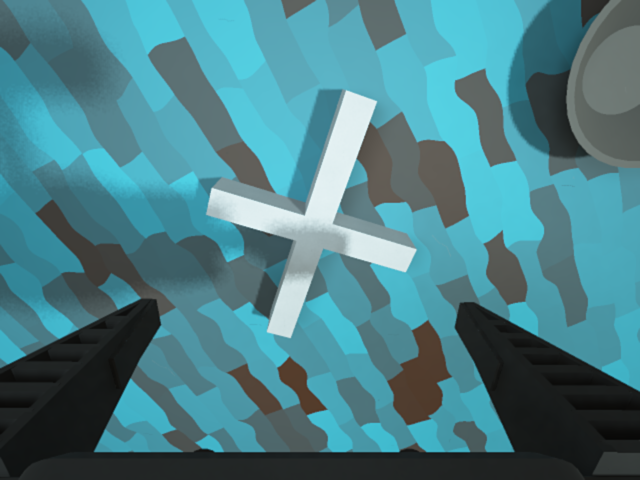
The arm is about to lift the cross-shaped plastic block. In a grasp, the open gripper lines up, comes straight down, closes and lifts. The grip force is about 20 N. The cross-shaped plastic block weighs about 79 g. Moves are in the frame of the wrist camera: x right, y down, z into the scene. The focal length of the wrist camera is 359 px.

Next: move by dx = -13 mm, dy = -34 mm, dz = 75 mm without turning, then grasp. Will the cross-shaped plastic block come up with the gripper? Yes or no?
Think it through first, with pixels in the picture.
Open fingertips: [195, 226] and [385, 229]
Their height above the table: 13 mm
Way in: a finger hits the cross-shaped plastic block at [389, 244].
Answer: No

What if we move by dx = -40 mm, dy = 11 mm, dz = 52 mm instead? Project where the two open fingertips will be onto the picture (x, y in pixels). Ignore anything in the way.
[127, 313] and [341, 315]
